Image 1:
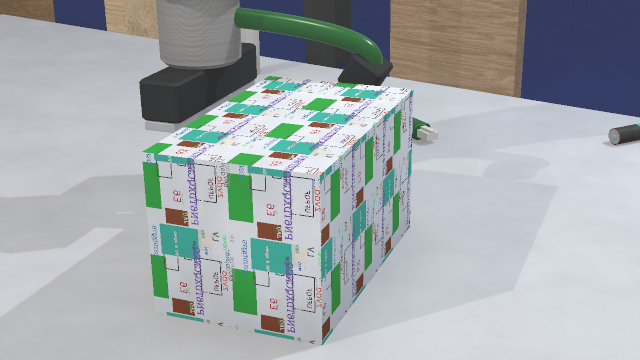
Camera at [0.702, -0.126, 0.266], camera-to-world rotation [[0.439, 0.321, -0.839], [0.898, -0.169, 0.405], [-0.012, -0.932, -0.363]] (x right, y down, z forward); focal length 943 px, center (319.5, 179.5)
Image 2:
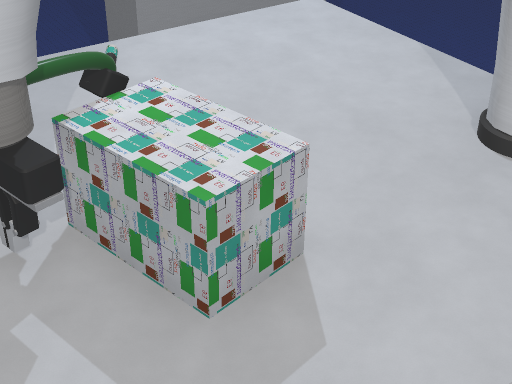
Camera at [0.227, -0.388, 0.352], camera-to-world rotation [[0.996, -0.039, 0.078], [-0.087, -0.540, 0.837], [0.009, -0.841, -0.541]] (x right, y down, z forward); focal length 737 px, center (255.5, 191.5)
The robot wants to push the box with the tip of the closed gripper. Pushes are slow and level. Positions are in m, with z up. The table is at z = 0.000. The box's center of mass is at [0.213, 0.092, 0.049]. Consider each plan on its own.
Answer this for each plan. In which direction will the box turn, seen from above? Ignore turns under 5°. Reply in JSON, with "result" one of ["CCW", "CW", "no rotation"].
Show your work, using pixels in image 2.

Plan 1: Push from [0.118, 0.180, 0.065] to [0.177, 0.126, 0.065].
Center of mass: [180, 186]
Path: [66, 119] to [133, 148]
Looking along the push, its line passes 0.001 m left of the center of mass.
That leaves almost no lever to turn it.
Answer: {"result": "no rotation"}

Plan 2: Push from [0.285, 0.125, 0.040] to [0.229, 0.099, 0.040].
Center of mass: [180, 186]
Path: [269, 170] to [200, 190]
The line of the push goes through the center of mass.
That leaves almost no lever to turn it.
Answer: {"result": "no rotation"}
